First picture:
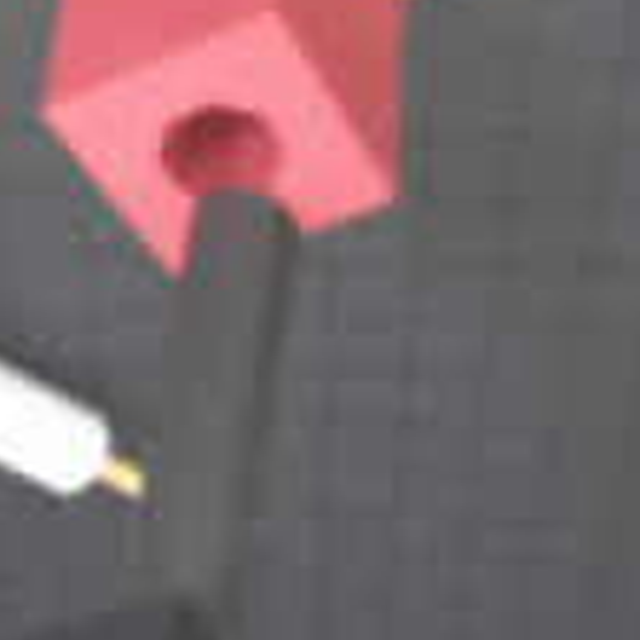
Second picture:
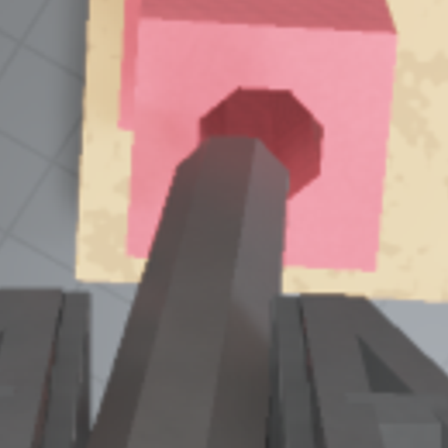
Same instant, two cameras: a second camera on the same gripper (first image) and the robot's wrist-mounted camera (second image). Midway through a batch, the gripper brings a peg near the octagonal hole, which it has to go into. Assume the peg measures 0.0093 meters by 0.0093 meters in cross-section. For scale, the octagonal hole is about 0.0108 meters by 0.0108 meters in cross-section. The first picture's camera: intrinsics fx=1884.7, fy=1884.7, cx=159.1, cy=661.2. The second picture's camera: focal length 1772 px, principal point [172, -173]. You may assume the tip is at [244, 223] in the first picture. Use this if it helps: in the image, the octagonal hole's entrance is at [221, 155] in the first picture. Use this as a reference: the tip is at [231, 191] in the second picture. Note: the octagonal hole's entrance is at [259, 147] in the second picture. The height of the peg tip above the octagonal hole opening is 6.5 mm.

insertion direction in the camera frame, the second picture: [0.01, -0.22, 0.97]
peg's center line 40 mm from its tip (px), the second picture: [194, 384]
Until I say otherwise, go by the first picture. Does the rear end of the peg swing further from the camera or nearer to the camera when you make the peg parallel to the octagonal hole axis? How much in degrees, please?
nearer, 8 degrees
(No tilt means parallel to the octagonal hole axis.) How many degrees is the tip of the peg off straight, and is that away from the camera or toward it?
8°, toward the camera
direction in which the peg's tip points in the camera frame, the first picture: [0.15, -0.90, 0.40]
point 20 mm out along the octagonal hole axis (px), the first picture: [204, 331]
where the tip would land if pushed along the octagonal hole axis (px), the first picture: [249, 169]
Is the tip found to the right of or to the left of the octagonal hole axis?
right
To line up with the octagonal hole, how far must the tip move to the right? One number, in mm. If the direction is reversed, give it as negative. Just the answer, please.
-2.5
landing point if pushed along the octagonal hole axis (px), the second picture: [230, 160]
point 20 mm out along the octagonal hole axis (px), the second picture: [269, 253]
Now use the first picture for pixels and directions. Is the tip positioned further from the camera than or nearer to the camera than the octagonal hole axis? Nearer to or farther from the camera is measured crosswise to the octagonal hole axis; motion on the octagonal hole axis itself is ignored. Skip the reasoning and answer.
further
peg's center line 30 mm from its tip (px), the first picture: [191, 537]
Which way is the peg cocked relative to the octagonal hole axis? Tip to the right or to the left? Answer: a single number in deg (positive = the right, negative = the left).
4
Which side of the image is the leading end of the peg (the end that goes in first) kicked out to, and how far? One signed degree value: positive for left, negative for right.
-4°
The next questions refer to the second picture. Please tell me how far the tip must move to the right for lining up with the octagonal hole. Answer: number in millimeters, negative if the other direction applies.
2.6
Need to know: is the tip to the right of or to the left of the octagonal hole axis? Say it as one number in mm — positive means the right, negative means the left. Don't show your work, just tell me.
-2.6
